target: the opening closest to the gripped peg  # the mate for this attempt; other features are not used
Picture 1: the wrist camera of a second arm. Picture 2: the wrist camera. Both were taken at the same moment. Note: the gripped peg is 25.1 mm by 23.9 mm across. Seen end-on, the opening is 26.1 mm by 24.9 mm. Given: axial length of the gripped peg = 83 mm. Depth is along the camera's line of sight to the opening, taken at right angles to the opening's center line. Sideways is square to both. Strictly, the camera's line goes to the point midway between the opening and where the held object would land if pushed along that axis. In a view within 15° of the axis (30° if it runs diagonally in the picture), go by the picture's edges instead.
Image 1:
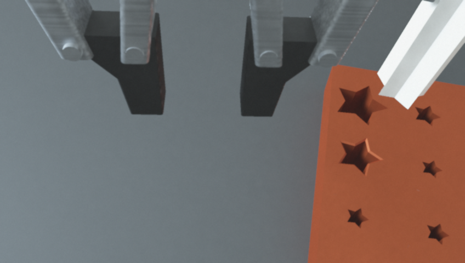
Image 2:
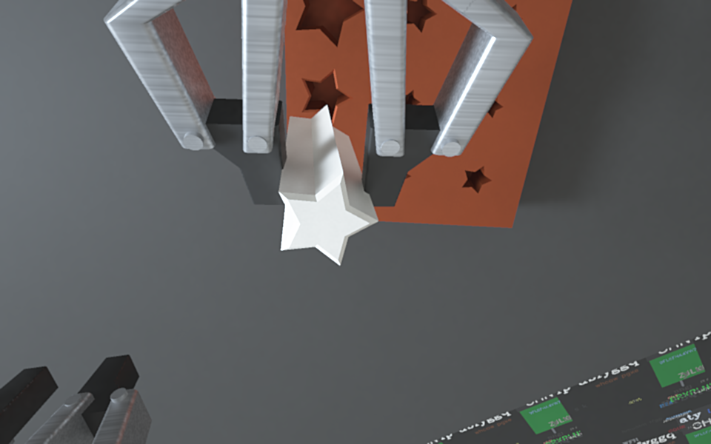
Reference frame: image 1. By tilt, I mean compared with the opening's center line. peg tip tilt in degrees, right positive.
-5
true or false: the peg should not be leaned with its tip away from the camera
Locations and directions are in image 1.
false
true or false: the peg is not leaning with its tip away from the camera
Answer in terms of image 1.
true
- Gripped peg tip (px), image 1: (397, 90)
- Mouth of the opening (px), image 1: (358, 155)
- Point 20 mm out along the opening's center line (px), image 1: (368, 137)
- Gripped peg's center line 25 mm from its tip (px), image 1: (422, 54)
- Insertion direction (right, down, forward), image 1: [-0.04, 0.58, 0.82]
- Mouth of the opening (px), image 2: (324, 96)
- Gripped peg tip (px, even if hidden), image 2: (316, 135)
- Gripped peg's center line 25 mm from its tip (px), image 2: (318, 152)
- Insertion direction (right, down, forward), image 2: [0.01, -0.48, 0.88]
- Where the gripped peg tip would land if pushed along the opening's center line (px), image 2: (327, 99)
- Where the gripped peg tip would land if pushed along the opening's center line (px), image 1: (360, 156)
